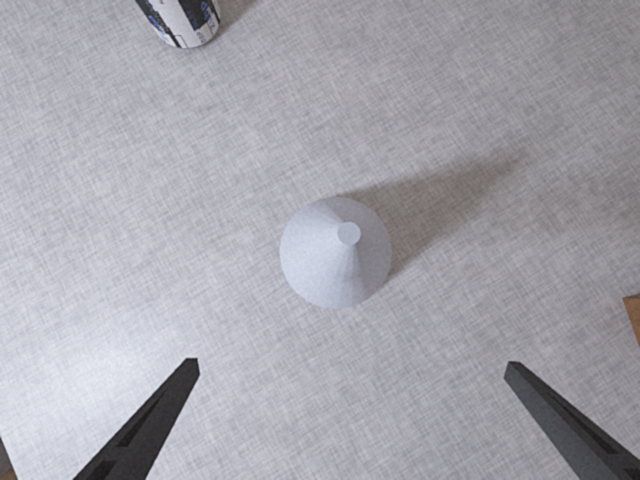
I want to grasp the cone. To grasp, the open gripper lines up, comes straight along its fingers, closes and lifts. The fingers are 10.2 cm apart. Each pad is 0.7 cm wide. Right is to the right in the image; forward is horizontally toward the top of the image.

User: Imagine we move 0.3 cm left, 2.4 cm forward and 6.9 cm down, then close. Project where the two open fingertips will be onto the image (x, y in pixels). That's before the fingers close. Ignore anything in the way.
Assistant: (248, 282) and (417, 284)

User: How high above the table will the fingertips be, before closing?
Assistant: 3.1 cm

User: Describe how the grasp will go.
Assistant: It slips out as the fingers close.

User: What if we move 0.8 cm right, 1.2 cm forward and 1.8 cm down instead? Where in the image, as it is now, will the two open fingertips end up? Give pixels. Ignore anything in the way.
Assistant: (240, 319) and (490, 322)

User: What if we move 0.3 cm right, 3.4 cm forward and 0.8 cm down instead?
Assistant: (221, 265) and (493, 267)

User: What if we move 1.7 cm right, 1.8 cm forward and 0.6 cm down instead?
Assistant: (254, 309) and (536, 312)

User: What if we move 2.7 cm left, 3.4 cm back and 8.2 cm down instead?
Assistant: (214, 375) and (376, 376)
